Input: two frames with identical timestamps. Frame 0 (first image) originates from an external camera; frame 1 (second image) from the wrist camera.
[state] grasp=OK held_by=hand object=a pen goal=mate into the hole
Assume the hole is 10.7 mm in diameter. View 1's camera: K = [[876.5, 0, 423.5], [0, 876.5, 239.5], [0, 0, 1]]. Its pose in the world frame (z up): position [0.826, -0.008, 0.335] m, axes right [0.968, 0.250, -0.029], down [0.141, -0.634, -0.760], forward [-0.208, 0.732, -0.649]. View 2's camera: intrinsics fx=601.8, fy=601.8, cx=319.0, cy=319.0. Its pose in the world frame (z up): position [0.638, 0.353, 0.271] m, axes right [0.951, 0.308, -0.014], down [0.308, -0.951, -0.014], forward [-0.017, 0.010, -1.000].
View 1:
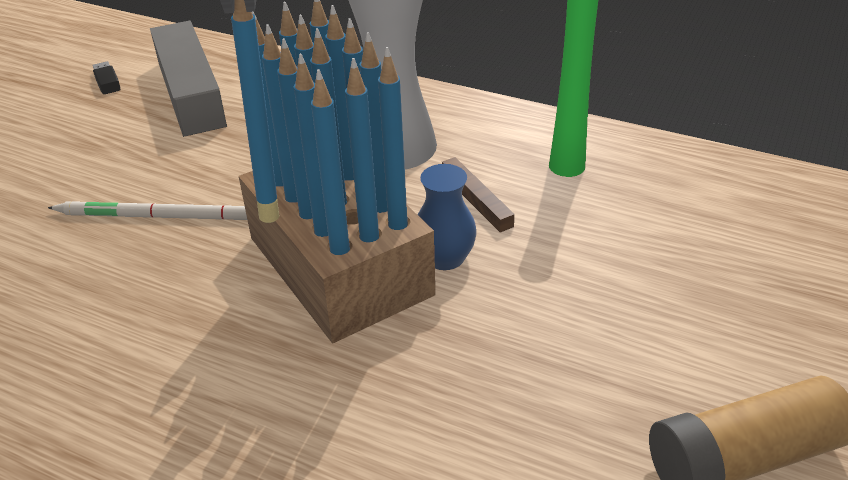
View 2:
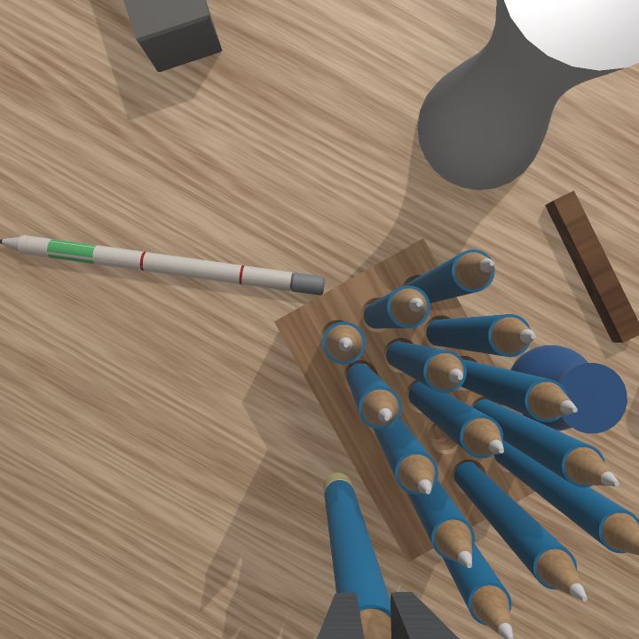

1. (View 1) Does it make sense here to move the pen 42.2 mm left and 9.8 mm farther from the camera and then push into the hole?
No. That move goes the wrong way. Tilt the pen's back end 2° left, pivoting on its leading end. Move the pen 42.2 mm right and 9.8 mm farther from the camera. Then push it straight in.
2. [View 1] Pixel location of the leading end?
(269, 218)
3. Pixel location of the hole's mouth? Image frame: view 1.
(352, 216)
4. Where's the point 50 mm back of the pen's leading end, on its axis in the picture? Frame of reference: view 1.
(258, 132)
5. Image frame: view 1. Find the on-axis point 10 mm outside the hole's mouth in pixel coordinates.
(351, 201)
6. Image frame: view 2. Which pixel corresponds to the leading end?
(337, 486)
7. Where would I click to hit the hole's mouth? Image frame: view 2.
(446, 436)
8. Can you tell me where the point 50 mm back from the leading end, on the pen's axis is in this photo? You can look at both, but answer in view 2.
(347, 530)
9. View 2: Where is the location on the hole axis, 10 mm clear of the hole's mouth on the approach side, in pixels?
(451, 441)
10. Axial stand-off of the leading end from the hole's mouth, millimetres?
14.4 mm
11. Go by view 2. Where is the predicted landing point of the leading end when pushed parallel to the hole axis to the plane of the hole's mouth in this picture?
(336, 476)
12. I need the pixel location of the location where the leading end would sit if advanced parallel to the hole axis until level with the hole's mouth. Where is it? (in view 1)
(273, 239)
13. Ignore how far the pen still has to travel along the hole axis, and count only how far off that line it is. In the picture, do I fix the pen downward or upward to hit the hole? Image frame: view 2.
Fix it upward in the picture.
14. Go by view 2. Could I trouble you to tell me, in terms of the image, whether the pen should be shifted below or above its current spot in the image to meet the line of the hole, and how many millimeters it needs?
Above, 15.0 mm
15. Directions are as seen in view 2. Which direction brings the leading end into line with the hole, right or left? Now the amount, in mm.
Right, 40.7 mm
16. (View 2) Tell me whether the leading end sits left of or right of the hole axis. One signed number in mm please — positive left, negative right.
40.7
